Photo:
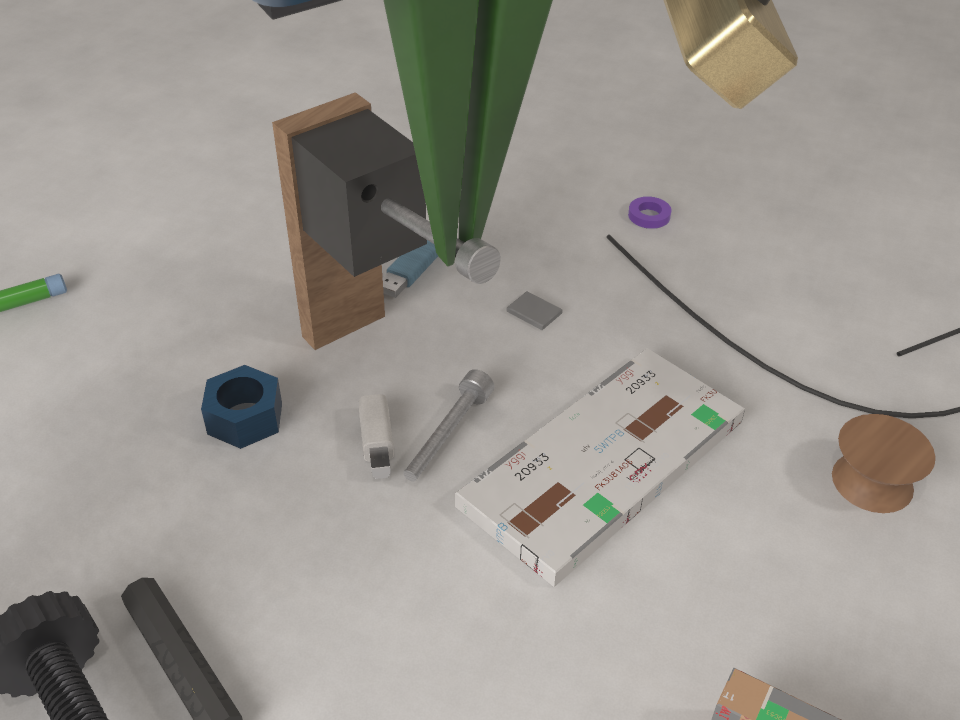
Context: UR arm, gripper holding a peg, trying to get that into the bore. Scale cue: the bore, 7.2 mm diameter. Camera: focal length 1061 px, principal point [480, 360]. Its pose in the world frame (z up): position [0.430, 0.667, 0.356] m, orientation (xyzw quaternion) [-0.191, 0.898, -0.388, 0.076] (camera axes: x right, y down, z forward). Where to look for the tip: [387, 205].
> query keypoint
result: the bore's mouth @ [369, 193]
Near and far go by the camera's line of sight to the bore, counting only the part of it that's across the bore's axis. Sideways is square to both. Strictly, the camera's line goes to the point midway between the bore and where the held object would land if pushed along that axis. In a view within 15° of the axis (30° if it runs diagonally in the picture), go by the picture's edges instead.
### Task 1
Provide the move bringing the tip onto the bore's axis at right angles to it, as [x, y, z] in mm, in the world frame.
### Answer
[1.2, 2.3, 2.2]
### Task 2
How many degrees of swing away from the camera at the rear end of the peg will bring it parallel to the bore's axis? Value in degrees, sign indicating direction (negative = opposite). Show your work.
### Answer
If it were straight, the peg would be seen about 46° from end-on
It's seen about 38° from end-on
Its rear end leans 46 - 38 = 8° towards the camera, so its tip points away from the camera
=> 8
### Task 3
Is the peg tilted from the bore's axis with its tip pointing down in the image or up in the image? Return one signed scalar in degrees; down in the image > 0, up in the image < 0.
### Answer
5
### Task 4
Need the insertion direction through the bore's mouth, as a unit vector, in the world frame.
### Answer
[0.88, -0.47, 0.00]
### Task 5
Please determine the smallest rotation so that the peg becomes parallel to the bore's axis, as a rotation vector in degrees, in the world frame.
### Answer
[-5, -9, 1]
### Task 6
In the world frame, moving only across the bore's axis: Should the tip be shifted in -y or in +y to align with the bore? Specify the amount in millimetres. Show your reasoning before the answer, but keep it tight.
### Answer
Move down in the image ≈ 0.7 mm, along [0.38, 0.70, -0.61]
Move away from the camera ≈ -3.4 mm, along [-0.29, -0.53, -0.80]
y: 0.7 × 0.7 + -3.4 × -0.53 = 2.3 mm
=> 2.3 mm +y
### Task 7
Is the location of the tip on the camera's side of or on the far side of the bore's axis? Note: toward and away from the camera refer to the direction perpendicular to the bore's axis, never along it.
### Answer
Far side
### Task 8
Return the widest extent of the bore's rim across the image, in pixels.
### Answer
18
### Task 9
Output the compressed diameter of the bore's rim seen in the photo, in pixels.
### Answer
13
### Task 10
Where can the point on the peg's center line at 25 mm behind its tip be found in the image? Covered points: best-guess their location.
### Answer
[422, 227]
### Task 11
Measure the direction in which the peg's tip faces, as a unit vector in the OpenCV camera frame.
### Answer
[-0.59, -0.42, 0.69]
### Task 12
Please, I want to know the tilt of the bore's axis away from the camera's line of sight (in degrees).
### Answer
45
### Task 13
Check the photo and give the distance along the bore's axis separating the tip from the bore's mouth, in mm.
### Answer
8.7
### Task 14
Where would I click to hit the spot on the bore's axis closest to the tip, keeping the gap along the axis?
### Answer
[382, 203]
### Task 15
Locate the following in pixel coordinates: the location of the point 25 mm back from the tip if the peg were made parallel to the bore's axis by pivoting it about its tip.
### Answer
[424, 235]
